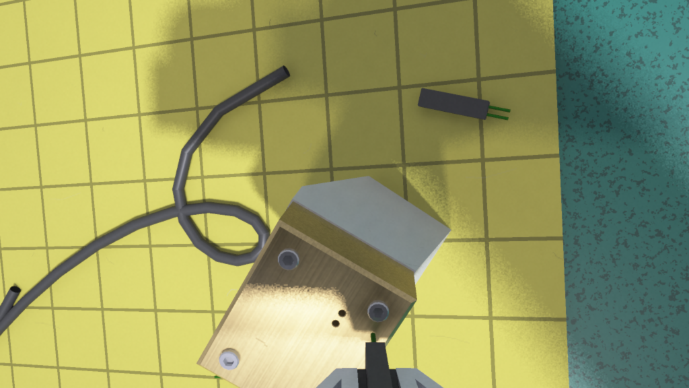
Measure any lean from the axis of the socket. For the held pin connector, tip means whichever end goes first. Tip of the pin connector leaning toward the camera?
No

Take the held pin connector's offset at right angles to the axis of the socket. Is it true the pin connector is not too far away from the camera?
No

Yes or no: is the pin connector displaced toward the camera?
No

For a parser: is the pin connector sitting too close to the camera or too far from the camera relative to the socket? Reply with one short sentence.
It is too far from the camera.

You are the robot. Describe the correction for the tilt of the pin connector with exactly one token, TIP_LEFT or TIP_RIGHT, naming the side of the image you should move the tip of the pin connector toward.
TIP_RIGHT

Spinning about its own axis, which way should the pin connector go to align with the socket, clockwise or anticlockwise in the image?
It should go clockwise.

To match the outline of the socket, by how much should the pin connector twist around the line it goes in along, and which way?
Clockwise, 30°.

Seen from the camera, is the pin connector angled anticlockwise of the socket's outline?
Yes

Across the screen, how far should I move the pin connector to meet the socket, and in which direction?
7 mm to the left

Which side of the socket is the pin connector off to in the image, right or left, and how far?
Right, 7 mm

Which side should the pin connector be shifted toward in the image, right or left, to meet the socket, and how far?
Left, 7 mm
